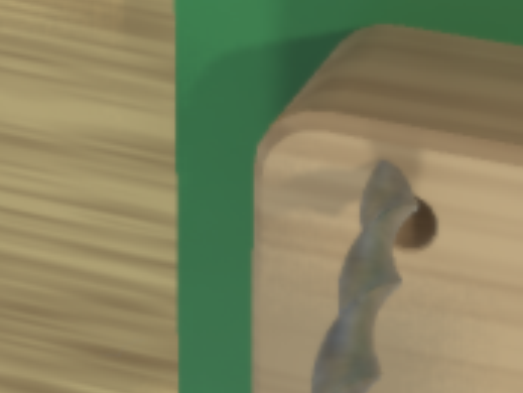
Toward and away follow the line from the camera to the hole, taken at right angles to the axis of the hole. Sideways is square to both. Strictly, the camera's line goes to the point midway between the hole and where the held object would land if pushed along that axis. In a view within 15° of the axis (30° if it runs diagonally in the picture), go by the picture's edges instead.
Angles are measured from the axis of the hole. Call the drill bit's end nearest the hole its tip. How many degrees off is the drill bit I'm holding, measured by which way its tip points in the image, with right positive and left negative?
-9°
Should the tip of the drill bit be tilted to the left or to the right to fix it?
The tip should be tilted to the right.
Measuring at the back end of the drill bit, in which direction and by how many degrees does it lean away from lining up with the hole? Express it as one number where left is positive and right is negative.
-9°
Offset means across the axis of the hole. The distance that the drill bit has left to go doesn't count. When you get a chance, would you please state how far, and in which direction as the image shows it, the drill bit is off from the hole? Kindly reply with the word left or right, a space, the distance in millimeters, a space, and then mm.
left 2.7 mm
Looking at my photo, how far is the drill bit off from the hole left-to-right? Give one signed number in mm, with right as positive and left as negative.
-2.7 mm
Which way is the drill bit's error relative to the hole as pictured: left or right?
Left
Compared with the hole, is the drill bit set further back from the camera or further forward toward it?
Further forward
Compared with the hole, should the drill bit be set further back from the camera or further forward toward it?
Further back
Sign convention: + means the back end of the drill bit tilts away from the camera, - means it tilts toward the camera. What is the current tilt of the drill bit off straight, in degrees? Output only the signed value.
-8
